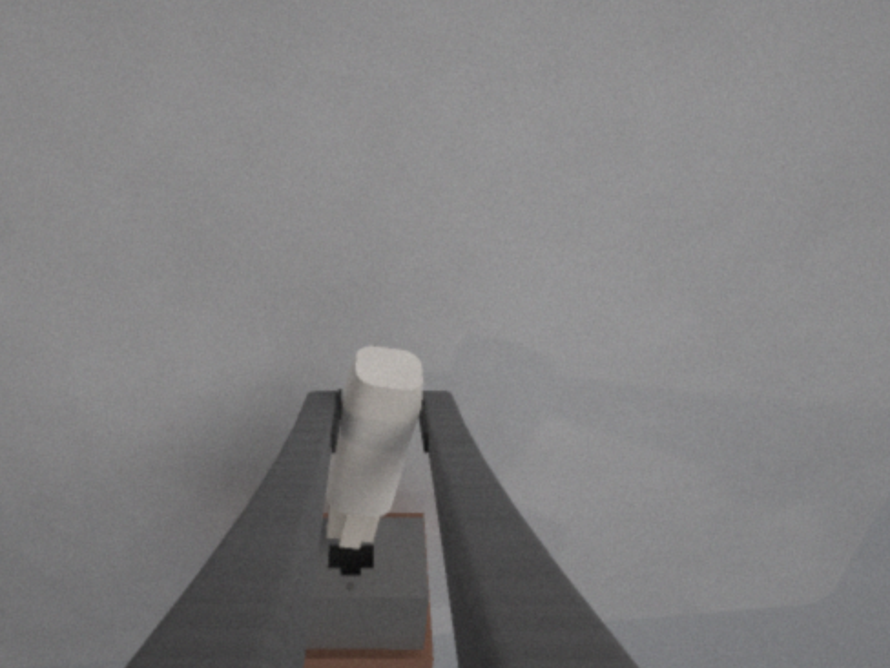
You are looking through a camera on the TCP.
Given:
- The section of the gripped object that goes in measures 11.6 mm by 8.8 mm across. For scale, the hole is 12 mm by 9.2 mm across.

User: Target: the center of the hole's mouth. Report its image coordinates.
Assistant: (351, 556)

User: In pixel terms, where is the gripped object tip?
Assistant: (350, 529)

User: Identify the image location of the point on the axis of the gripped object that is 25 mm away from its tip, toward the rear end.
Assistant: (365, 463)

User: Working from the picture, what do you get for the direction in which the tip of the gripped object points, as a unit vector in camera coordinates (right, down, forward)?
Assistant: [-0.16, 0.77, 0.61]

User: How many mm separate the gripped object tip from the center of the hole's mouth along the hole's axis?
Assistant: 9.9 mm

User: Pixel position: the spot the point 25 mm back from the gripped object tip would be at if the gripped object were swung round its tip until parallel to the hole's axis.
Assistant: (346, 468)

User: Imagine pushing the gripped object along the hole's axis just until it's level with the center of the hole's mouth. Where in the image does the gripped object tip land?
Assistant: (351, 550)

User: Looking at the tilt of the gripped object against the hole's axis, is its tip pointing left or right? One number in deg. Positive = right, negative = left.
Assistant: -11

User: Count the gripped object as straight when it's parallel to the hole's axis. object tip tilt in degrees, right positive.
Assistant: -11

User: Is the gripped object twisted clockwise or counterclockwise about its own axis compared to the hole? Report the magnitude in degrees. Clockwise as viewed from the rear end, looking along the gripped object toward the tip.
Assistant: 0°

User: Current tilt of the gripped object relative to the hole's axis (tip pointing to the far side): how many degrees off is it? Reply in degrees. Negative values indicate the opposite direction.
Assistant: -3

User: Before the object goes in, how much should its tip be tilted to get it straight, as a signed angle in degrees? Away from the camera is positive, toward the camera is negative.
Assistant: +3°

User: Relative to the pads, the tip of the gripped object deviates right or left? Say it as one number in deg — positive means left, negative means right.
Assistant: 10
